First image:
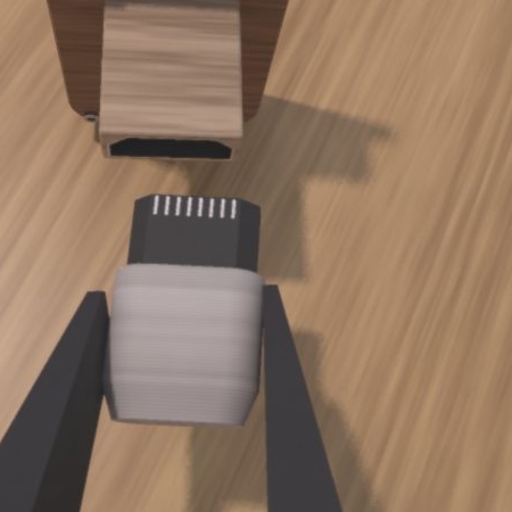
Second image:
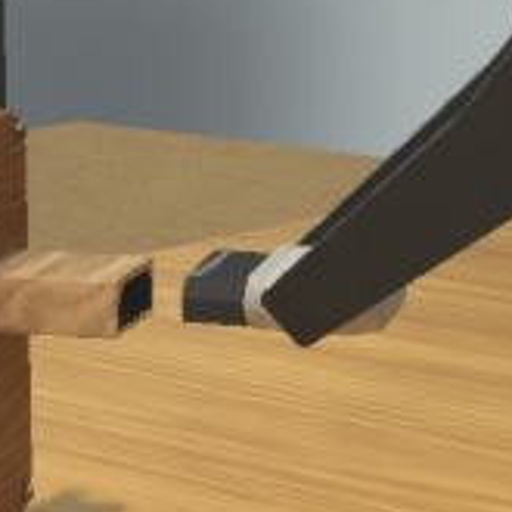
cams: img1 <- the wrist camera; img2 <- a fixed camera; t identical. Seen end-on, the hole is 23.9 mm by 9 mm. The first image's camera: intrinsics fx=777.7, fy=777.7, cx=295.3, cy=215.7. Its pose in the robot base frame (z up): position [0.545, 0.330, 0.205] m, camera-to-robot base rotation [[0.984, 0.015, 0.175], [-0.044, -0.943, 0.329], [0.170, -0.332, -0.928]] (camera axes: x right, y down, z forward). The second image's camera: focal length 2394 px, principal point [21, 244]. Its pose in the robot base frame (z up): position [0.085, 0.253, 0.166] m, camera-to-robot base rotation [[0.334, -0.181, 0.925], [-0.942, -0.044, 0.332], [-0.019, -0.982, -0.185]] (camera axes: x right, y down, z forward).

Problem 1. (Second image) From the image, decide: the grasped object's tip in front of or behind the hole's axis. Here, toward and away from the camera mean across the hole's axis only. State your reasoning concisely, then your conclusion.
The second image: tip at [201, 282], hole at [135, 297]
The first image: tip at [198, 204], hole at [171, 148]
Let g be the gap along the axis, d the offset away from the second image's camera, and s the offset downward in the second image
s ≈ -3.7 mm
In the second image it looks 13.3 mm out along the axis: 0.96 g + 0.29 d = 13.3
In the first image it looks 5.1 mm across the axis (right is positive): 0.97 d - 0.23 s = 5.1
Solving: g = 12.5 mm, d = 4.4 mm
So: behind
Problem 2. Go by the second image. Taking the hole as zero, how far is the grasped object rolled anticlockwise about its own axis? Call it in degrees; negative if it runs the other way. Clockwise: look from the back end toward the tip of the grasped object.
8
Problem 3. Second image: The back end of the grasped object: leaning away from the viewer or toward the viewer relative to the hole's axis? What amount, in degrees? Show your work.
If it were straight, the grasped object would be seen about 75° from end-on
It's seen about 70° from end-on
Its back end leans 75 - 70 = 5° toward the viewer, so its tip points away from the viewer
So: toward, 5°
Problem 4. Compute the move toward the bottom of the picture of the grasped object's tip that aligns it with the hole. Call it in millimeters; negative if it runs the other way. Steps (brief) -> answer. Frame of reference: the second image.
Tip at [201, 282], hole at [135, 297]
Gap along the axis ≈ 12.6 mm
Pushed straight in, it lands at [142, 279]
Its miss has a component of 18.0 px toward the top of the picture
Scale that way ≈ 4.83 px/mm
Offset = 18.0 / 4.83 = 3.7 mm
So: 3.7
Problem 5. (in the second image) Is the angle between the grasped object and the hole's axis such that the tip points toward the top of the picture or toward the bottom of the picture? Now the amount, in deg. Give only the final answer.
up, 1°
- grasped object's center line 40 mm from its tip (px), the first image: [177, 420]
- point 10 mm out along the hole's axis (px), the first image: [171, 195]
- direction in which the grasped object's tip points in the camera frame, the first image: [0.05, -0.94, 0.35]
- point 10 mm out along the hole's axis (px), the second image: [182, 299]
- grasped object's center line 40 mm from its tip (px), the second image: [389, 295]
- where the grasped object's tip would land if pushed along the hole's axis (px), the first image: [198, 143]
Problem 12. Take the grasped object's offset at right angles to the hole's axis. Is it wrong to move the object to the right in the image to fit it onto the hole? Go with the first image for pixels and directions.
Yes
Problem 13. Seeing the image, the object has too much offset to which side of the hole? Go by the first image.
The right
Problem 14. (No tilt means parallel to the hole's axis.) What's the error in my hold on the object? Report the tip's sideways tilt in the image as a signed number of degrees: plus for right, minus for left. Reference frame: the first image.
5°
